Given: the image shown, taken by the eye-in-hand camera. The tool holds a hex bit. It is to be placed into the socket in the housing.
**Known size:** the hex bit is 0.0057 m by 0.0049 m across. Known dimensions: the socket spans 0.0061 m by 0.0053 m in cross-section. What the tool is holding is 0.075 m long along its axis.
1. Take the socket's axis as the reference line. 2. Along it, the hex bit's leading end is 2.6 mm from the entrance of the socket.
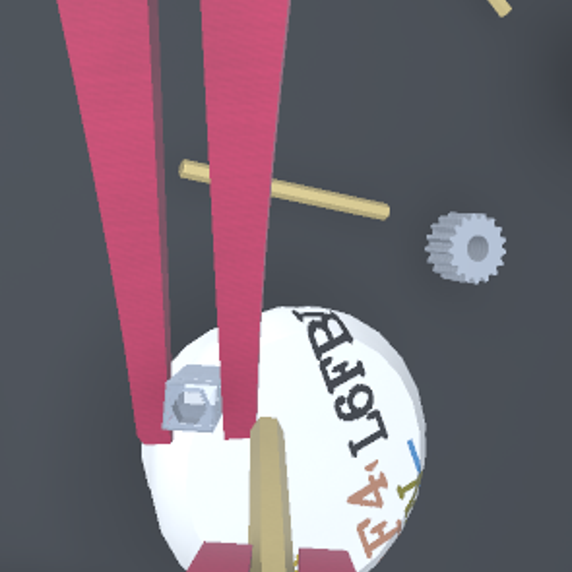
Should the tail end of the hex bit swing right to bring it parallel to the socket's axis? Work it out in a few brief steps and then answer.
Tip at (267,430)
30 mm back along its center line: (269,502)
If it were straight, that would be at (261,462)
The difference has a component of 7.6 px right
At about 7.11 px/mm, that's 7.6 / 7.11 = 1.1 mm
Its tail end leans asin(1.1 / 30) = 2° that way, so its tip points left
Answer: no
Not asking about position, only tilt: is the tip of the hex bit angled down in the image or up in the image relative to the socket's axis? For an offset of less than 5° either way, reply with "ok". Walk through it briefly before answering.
Tip at (267,430)
30 mm back along its center line: (269,502)
If it were straight, that would be at (261,462)
The difference has a component of 40.5 px down in the image
At about 7.28 px/mm, that's 40.5 / 7.28 = 5.6 mm
Its tail end leans asin(5.6 / 30) = 11° that way, so its tip points up in the image
Answer: up
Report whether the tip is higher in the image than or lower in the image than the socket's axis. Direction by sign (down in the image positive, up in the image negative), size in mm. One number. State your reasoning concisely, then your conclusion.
Tip at (267,430), socket at (189,407)
Gap along the axis ≈ 2.6 mm
Pushed straight in, it lands at (267,428)
Its miss has a component of 20.9 px down in the image
Scale that way ≈ 5.94 px/mm
Offset = 20.9 / 5.94 = 3.5 mm
Answer: 3.5
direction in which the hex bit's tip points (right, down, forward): [-0.08, -0.08, 0.99]
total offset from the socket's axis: 13.9 mm
